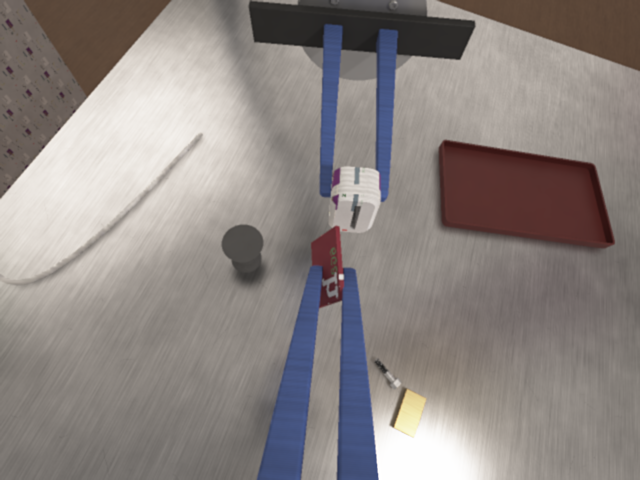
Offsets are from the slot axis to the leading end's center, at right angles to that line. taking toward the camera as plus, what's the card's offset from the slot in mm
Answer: +2 mm
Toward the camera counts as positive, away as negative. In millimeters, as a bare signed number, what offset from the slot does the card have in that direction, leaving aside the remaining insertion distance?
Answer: 2
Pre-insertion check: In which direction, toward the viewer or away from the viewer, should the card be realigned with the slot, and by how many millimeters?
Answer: Away from the viewer, 2 mm
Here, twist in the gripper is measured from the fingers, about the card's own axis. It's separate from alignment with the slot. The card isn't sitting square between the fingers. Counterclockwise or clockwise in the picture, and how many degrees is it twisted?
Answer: Clockwise, 28.7°
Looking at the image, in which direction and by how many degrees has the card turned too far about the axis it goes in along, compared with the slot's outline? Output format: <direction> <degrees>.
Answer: clockwise 25.8
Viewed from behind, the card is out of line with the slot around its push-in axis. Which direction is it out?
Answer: Clockwise
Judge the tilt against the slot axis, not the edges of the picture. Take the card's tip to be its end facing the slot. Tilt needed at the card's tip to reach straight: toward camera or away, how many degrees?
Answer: Away, 4.3°
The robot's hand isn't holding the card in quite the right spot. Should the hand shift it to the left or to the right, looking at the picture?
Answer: It should shift it to the right.
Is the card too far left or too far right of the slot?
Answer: left
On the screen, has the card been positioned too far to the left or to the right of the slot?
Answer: It has been positioned too far to the left.
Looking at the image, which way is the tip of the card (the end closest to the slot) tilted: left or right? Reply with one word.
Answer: left
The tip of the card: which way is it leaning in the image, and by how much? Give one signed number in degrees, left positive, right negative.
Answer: 7.0°
